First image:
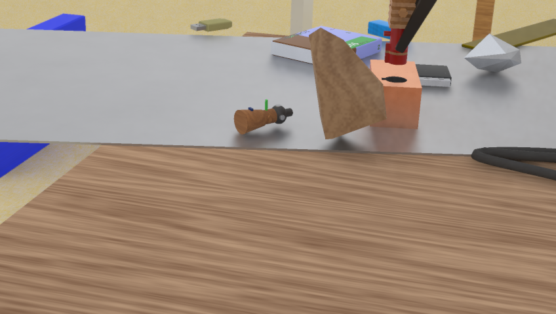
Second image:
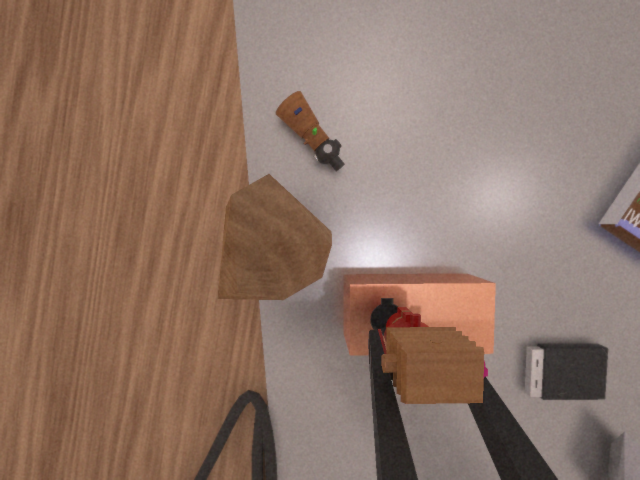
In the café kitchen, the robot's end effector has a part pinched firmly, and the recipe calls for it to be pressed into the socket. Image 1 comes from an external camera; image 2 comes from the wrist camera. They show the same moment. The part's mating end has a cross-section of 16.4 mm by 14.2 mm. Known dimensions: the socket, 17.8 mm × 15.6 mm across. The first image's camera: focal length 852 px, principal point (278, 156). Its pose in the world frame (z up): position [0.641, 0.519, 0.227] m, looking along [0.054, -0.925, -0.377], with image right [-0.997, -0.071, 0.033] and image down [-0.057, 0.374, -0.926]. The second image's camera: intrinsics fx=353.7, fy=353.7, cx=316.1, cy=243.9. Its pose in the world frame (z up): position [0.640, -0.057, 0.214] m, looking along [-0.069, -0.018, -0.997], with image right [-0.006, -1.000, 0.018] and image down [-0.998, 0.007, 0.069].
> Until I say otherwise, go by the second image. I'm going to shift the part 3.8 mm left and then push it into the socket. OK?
Yes. It's already straight, so go ahead.
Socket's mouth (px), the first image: (395, 79)
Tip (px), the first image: (397, 62)
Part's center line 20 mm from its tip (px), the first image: (399, 36)
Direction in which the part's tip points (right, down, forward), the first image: [-0.03, 0.93, 0.38]
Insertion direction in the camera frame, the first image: [-0.03, 0.93, 0.38]
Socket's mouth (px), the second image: (387, 319)
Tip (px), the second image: (401, 326)
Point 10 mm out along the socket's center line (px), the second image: (391, 325)
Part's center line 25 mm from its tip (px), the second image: (417, 346)
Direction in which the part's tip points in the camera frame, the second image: [-0.02, -0.07, 1.00]
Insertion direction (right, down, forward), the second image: [-0.02, -0.07, 1.00]
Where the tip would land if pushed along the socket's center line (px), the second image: (394, 319)
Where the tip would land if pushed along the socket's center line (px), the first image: (395, 78)

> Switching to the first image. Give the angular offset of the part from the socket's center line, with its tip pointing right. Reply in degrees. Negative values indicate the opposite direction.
0

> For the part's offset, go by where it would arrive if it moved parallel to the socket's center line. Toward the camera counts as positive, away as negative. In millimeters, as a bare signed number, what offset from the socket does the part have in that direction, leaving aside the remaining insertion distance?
-3.8

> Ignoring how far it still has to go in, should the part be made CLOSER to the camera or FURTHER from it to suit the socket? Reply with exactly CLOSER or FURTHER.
CLOSER
